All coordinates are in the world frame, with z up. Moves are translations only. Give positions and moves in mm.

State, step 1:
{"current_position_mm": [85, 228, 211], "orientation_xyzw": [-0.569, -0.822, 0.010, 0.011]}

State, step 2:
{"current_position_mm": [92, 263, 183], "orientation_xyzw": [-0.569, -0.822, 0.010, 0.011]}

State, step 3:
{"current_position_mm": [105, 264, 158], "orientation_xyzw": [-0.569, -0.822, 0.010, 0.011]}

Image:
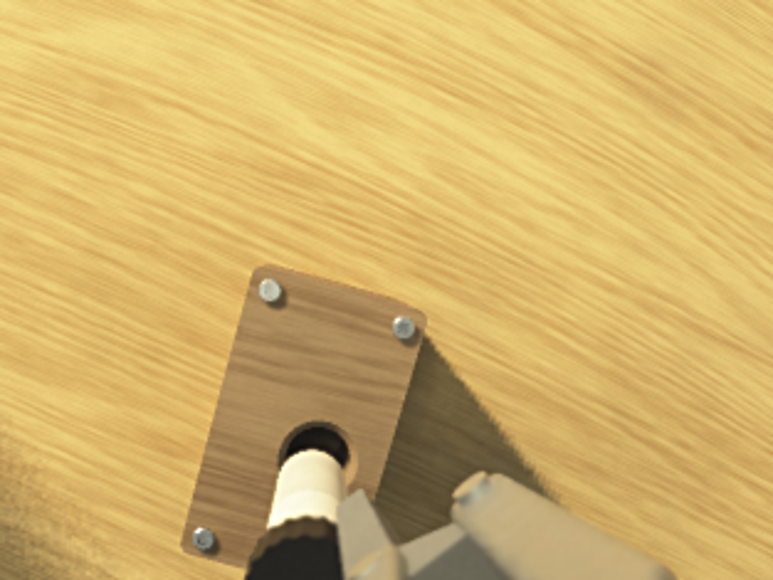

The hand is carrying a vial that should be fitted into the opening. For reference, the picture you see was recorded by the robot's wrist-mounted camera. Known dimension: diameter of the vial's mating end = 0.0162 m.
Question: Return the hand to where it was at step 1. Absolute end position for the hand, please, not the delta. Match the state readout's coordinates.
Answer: [85, 228, 211]
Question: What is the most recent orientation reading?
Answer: [-0.569, -0.822, 0.010, 0.011]
